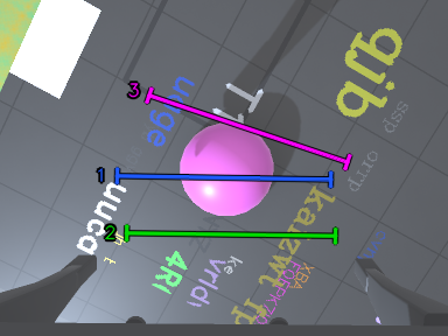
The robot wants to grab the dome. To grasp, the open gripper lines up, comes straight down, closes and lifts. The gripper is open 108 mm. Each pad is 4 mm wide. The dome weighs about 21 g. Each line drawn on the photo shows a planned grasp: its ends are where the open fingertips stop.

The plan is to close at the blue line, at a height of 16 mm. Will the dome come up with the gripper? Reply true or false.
false
